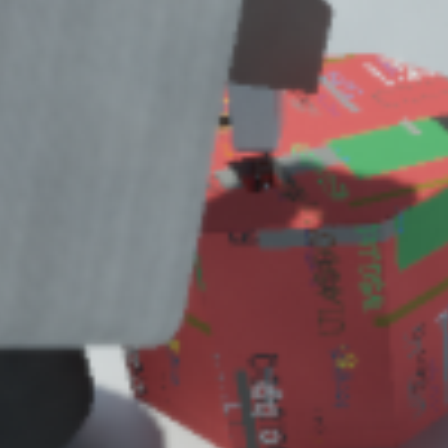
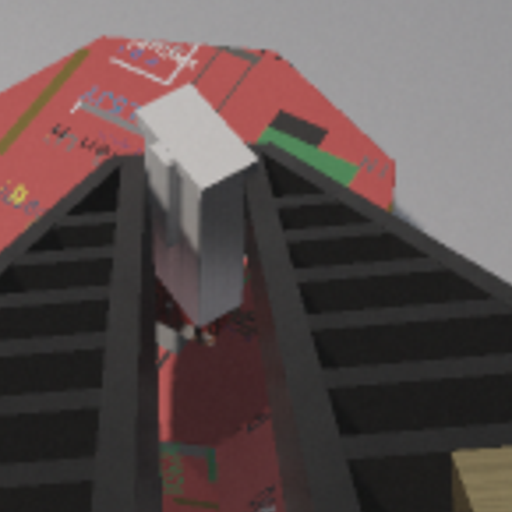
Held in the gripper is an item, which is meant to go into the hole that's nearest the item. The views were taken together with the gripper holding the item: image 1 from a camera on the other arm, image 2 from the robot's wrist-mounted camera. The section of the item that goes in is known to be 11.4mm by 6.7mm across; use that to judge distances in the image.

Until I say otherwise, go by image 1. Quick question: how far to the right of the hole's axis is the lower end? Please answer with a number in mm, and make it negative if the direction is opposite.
0.6
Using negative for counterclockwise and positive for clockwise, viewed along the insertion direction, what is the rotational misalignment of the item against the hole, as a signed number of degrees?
+25°
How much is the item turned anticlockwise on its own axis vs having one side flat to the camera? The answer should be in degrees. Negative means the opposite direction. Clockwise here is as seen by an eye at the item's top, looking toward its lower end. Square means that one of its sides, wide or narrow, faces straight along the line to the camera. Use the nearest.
-8
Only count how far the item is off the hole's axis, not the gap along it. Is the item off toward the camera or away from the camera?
toward the camera
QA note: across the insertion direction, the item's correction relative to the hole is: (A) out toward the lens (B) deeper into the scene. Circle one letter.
B
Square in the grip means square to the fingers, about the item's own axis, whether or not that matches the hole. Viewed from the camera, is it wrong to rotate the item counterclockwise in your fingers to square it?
Yes
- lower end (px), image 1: (259, 134)
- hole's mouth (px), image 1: (260, 172)
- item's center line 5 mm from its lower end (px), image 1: (256, 102)
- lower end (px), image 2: (194, 283)
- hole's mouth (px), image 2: (182, 305)
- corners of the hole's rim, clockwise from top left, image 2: (158, 264), (238, 305), (208, 349), (127, 306)
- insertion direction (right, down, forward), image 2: [0.08, 0.67, 0.73]
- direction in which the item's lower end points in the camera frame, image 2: [0.03, 0.69, 0.73]
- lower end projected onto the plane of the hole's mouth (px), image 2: (197, 313)
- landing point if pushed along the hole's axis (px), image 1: (265, 177)
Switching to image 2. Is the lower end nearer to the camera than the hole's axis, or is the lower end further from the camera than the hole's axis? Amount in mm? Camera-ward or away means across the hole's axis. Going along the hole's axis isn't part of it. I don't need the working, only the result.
1.2 mm nearer
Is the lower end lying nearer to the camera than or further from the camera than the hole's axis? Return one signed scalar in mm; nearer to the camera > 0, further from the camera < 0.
1.2
